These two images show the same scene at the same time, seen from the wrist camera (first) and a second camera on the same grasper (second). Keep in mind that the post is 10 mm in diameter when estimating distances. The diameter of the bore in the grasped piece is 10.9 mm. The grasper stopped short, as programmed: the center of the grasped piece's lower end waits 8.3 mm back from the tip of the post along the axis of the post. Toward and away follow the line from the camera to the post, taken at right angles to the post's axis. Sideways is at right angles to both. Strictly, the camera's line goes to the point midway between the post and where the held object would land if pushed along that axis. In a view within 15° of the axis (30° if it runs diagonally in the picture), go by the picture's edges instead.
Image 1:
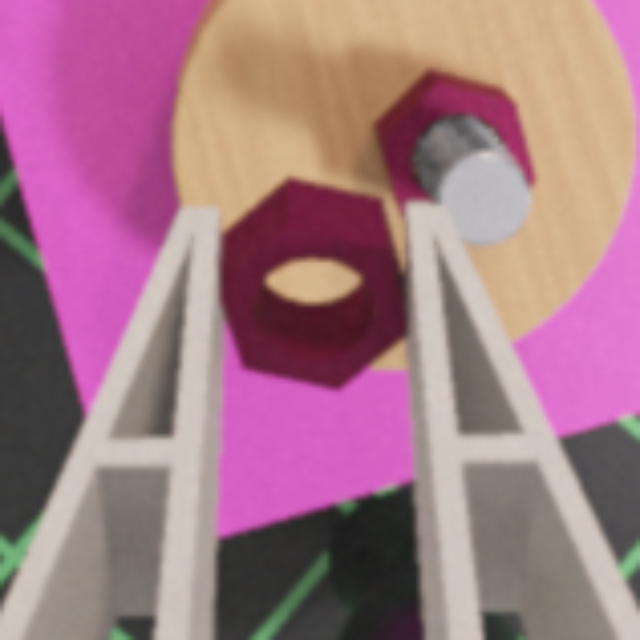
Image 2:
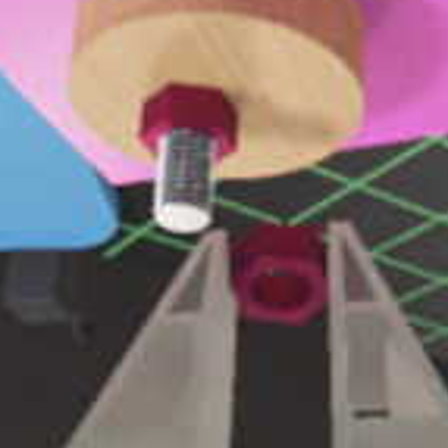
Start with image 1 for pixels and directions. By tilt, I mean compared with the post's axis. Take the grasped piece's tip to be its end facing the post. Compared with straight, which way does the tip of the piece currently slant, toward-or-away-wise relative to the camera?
Toward the camera
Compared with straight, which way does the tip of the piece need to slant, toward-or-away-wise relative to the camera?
Away from the camera
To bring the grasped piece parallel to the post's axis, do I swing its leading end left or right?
Left
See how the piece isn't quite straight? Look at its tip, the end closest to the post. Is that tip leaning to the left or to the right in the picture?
Right
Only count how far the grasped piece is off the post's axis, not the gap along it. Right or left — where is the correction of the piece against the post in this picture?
Right
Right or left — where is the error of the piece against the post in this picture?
Left
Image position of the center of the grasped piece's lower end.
[313, 254]
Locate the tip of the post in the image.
[484, 200]
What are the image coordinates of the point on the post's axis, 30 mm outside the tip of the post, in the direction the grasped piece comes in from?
[552, 309]
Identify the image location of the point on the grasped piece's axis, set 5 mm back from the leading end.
[313, 286]
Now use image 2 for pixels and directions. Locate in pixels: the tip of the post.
[182, 218]
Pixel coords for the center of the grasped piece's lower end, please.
[281, 253]
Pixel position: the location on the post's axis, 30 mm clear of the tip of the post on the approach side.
[171, 376]
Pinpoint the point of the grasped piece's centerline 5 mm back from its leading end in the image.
[281, 275]
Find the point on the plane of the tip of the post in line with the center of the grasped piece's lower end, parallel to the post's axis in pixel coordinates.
[282, 211]
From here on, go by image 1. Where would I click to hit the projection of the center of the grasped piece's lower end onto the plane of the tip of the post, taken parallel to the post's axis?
[307, 227]
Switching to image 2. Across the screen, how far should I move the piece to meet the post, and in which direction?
18 mm to the left
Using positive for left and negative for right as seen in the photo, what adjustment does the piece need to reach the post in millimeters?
+18 mm
